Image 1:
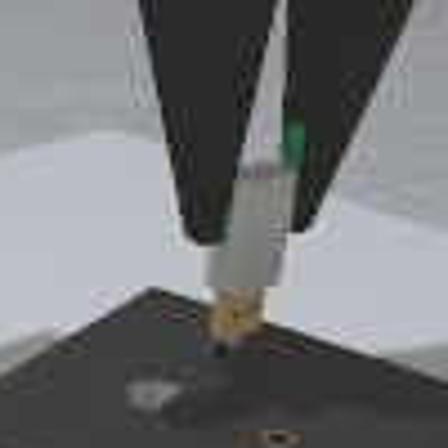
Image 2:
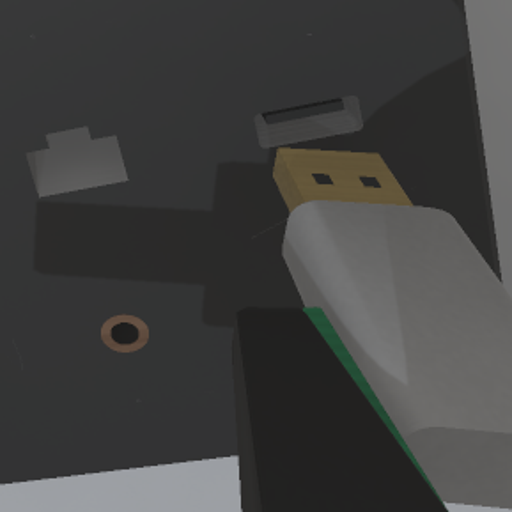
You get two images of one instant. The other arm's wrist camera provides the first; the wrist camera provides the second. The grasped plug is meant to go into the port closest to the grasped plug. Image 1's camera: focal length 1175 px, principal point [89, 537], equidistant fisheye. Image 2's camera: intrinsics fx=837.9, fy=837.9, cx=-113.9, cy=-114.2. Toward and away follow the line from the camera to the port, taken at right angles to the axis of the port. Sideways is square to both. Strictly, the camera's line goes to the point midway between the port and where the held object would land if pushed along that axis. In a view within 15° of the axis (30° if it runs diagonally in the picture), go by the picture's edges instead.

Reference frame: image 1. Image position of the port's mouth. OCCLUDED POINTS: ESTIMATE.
[220, 345]
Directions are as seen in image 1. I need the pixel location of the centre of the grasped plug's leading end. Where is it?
[234, 331]
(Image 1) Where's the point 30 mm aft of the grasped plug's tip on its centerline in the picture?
[253, 207]
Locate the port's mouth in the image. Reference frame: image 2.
[308, 122]
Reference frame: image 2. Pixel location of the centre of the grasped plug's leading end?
[324, 164]
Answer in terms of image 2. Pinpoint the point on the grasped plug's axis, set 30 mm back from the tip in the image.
[448, 381]
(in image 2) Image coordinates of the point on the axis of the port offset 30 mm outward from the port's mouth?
[424, 302]
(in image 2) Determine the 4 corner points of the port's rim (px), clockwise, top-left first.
[253, 114], [357, 94], [363, 129], [260, 149]
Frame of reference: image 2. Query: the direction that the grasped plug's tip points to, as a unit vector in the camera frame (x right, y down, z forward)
[0.11, -0.35, 0.93]
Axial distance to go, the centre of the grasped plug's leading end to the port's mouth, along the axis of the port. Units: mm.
4.6 mm
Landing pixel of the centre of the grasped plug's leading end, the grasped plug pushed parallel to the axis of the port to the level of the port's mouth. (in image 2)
[310, 142]
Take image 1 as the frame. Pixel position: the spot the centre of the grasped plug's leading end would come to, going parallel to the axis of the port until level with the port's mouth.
[232, 349]
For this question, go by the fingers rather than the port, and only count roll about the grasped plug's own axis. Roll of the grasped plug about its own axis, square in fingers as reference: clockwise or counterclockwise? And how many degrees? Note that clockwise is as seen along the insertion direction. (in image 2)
counterclockwise, 0.3°
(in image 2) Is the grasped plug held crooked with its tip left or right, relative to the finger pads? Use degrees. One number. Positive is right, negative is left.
4.8
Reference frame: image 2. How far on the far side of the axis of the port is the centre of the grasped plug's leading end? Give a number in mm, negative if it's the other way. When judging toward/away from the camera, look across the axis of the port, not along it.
2.8
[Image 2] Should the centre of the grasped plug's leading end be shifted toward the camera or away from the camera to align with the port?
toward
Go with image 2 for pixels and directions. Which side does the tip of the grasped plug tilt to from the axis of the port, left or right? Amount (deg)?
right, 1.7°
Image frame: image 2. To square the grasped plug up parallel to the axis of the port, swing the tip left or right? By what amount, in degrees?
left, 1.7°
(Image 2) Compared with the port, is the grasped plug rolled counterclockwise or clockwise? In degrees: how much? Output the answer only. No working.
clockwise, 17.2°
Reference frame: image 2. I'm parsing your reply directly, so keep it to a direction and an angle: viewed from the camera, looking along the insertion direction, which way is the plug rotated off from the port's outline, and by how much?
clockwise 17.2°
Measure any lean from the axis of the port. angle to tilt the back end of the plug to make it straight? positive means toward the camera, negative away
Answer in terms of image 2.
+2.4°
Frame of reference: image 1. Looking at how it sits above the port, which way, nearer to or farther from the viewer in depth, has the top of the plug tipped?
Toward the viewer
